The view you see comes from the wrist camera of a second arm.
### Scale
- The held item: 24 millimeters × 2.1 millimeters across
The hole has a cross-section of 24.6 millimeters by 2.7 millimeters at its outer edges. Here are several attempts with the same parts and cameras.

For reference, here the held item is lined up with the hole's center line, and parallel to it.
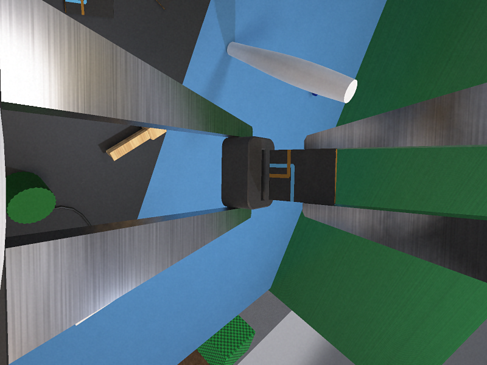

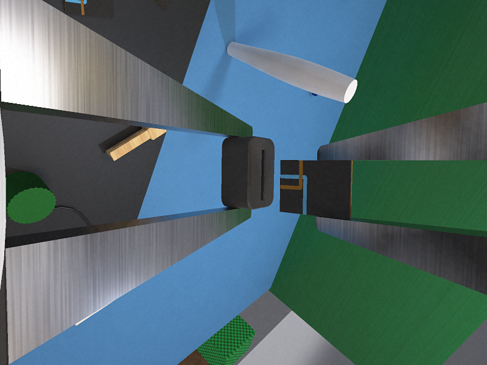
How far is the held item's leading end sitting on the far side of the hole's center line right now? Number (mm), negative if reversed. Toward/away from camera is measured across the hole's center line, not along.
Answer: -2
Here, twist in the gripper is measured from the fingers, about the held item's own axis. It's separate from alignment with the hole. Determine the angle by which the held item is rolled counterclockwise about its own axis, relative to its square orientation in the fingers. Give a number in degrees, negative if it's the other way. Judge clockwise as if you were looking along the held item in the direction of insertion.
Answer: 0
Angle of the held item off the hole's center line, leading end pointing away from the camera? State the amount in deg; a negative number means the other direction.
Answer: 0
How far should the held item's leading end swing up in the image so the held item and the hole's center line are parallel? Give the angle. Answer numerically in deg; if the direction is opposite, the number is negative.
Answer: 0
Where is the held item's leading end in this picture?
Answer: [280, 185]

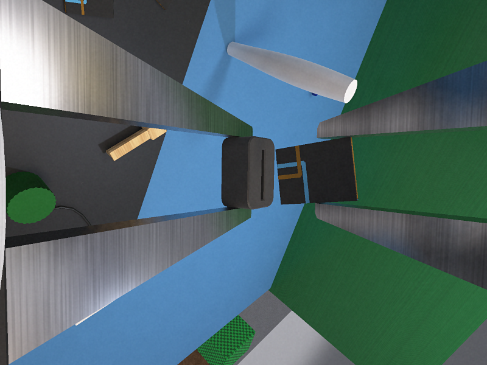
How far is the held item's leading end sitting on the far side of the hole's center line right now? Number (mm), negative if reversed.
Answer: -11
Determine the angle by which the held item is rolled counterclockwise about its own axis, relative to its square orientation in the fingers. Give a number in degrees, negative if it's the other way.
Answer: 1
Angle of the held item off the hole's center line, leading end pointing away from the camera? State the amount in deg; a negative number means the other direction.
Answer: 0
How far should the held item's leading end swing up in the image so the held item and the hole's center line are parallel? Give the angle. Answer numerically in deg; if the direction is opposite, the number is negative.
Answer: 7
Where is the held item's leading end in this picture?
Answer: [279, 176]

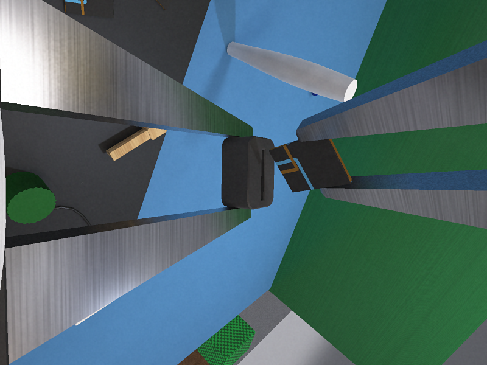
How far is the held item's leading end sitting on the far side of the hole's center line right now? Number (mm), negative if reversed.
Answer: 2
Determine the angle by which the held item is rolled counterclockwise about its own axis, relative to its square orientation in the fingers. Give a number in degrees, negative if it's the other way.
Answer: -9
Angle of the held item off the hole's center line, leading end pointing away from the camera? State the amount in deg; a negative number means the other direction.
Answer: 16
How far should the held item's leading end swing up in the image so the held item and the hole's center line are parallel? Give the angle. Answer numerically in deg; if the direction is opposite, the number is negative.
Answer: 11
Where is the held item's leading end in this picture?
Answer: [281, 171]

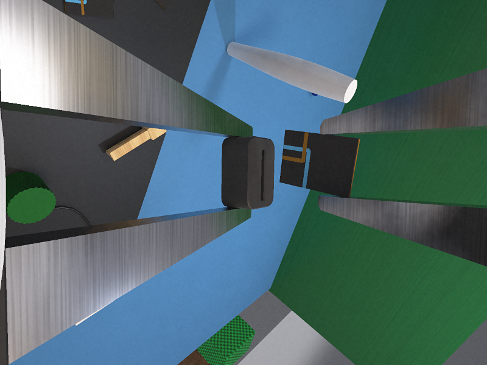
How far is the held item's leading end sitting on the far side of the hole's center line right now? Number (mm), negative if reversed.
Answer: -5
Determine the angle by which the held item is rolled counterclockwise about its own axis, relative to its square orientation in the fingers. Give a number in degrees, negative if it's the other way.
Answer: 7
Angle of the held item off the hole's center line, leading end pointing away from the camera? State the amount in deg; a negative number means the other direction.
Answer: 0
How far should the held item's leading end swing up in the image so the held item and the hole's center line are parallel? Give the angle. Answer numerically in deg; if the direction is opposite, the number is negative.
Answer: -9
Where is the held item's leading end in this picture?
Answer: [283, 156]

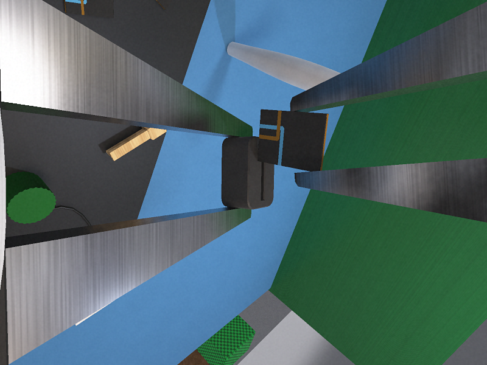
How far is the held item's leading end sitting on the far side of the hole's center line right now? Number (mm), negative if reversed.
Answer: -6
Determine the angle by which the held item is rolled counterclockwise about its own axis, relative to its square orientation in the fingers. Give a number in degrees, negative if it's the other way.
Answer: 8
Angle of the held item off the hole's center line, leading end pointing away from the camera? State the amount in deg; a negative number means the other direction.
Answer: 3
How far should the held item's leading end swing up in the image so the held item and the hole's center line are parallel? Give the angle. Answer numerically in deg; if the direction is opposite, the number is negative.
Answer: -9
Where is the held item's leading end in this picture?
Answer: [260, 135]

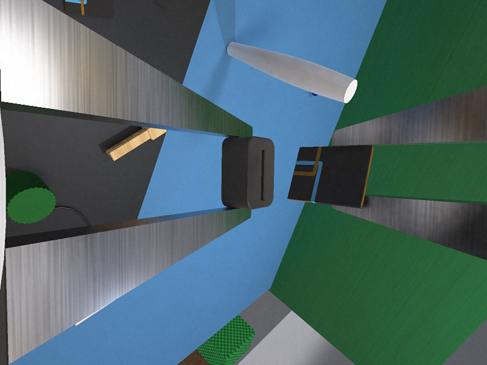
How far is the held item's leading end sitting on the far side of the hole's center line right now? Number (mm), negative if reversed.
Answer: -5
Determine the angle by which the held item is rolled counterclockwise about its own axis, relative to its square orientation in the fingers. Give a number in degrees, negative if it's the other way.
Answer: -20
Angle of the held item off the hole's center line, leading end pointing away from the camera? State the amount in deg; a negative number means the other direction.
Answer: 9
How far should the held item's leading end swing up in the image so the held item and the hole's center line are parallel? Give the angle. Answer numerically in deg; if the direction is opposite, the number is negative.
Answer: -1
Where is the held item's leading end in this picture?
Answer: [294, 173]

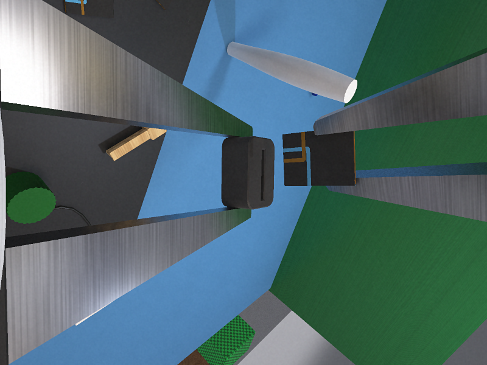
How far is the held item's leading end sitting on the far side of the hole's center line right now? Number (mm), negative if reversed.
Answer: -1
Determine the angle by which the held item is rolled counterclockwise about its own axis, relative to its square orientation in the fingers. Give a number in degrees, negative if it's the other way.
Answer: -22
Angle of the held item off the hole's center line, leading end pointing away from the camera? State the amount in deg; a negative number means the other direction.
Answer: 1
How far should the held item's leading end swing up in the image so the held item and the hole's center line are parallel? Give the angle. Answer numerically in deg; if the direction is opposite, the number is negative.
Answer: 3
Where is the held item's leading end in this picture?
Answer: [284, 160]
